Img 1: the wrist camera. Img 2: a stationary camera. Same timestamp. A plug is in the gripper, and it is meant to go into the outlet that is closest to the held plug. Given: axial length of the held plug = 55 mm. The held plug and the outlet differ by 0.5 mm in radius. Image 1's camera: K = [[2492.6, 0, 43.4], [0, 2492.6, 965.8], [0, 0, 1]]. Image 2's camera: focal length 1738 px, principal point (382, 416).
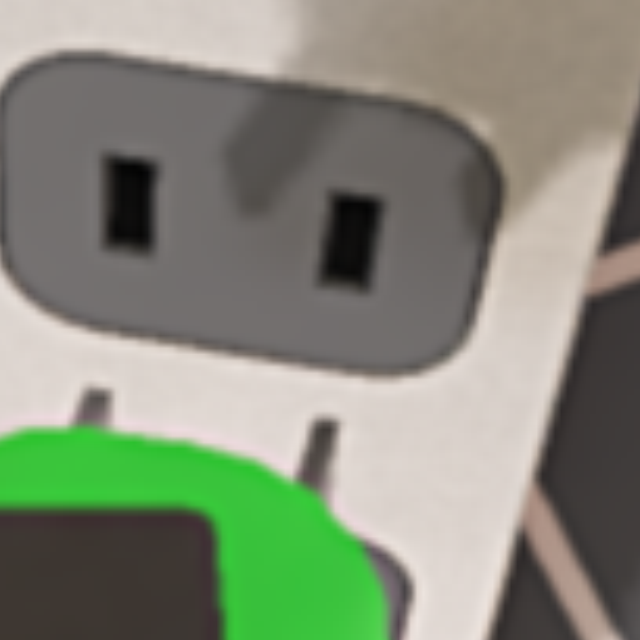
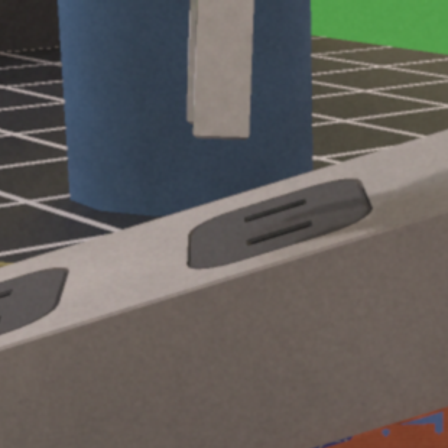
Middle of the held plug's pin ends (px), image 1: (210, 448)
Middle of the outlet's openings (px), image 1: (238, 225)
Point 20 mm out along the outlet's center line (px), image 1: (170, 513)
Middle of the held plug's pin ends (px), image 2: (216, 131)
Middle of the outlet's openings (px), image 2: (277, 221)
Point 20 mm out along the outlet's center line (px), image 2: (226, 62)
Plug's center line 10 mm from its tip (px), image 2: (219, 45)
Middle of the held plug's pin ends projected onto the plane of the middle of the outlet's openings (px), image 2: (249, 231)
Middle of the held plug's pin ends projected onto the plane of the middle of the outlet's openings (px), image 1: (252, 270)
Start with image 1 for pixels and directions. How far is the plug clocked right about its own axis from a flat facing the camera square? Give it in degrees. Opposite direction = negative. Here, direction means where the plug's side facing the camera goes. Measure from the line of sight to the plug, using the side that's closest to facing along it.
-14.0
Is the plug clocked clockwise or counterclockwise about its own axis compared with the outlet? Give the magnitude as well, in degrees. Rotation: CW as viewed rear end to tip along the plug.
4.2° counterclockwise
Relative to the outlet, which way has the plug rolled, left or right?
Left
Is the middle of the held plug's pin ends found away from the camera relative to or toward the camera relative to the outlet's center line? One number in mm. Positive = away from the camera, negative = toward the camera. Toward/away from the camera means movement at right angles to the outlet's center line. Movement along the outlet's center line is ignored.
3
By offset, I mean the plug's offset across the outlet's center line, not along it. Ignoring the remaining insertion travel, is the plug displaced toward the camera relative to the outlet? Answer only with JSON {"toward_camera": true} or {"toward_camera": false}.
{"toward_camera": false}
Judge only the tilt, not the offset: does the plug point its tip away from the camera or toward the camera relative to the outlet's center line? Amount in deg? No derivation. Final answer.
19.5° away
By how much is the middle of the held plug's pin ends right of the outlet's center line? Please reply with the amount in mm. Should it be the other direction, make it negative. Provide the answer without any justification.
1
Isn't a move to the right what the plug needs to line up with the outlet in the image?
No
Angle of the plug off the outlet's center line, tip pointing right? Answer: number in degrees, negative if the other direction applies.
3.9
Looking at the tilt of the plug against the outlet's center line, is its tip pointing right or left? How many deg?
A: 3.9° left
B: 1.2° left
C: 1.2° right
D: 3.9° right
D
